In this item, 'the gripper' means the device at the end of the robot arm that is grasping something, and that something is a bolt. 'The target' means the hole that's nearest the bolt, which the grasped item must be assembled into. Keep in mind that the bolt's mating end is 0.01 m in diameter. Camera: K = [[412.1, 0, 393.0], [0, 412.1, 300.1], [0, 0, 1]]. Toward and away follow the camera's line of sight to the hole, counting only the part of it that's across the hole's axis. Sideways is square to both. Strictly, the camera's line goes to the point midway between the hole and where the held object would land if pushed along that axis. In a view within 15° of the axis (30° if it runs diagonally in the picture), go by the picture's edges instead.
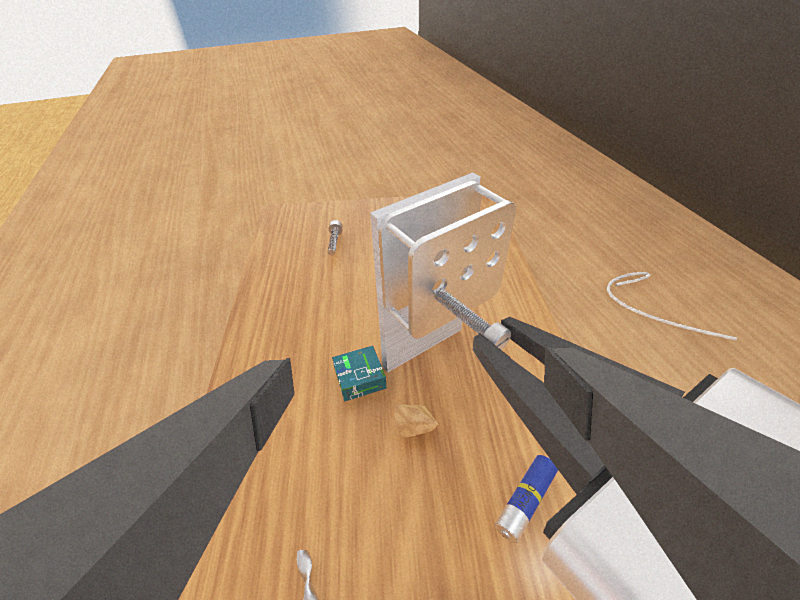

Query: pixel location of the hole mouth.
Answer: (439, 286)
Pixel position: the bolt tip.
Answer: (438, 293)
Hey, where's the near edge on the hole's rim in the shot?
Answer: (436, 283)
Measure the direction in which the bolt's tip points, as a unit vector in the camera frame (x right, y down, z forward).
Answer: [-0.61, -0.54, 0.58]
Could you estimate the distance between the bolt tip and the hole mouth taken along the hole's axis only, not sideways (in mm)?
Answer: 1.4
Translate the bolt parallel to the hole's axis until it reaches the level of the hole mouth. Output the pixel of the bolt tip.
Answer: (437, 292)
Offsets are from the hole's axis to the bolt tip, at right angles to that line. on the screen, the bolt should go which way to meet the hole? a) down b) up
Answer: b
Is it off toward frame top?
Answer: No
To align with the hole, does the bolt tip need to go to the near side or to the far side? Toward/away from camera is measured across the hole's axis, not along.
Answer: near side
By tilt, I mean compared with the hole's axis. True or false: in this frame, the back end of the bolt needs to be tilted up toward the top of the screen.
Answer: False
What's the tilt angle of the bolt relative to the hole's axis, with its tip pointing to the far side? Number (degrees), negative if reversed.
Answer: -2
